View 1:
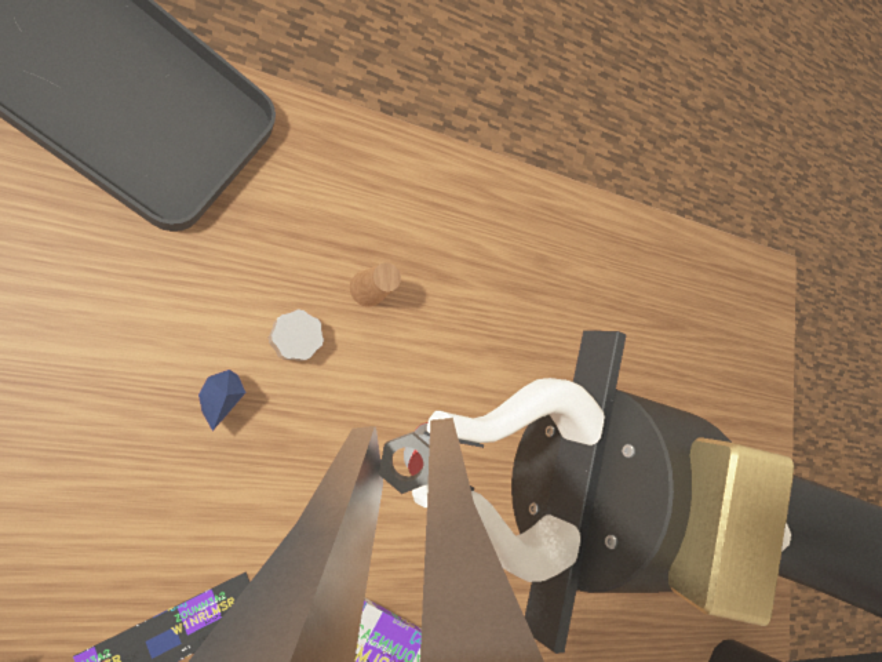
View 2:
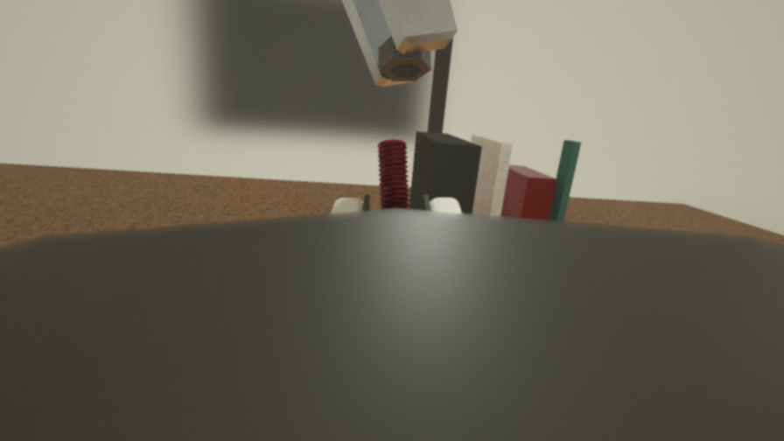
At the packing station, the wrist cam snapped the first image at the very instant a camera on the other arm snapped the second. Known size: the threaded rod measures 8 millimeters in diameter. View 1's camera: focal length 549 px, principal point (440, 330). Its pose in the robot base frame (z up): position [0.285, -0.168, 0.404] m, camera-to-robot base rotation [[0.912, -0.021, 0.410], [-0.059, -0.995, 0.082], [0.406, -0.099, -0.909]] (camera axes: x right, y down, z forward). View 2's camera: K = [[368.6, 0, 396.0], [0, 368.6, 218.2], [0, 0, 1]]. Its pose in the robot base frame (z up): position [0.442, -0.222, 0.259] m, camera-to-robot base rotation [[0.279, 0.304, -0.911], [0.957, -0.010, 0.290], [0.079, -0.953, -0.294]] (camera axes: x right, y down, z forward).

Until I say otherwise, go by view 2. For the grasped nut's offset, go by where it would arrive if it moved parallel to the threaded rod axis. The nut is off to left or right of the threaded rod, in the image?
Right
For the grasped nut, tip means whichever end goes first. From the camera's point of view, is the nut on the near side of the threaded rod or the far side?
The far side.
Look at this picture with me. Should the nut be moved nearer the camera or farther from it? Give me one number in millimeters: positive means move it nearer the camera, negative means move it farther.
+3.4 mm
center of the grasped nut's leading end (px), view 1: (408, 459)
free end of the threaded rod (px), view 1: (420, 466)
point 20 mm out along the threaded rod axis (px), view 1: (417, 479)
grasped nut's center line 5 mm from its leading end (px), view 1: (407, 463)
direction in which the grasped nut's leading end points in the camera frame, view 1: [0.00, 0.08, 1.00]
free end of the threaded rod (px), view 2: (392, 143)
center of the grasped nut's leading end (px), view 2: (405, 71)
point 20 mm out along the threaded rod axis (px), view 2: (388, 72)
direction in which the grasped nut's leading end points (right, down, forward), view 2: [0.04, 0.99, -0.11]
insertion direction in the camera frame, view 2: [0.04, 0.99, -0.11]
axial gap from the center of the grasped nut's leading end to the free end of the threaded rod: 0.0220 m
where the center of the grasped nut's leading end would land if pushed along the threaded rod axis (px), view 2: (409, 146)
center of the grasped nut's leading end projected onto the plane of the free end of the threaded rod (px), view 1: (413, 448)
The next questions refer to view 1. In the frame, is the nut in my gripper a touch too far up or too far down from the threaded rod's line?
up
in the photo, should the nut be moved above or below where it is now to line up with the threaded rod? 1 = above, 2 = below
2
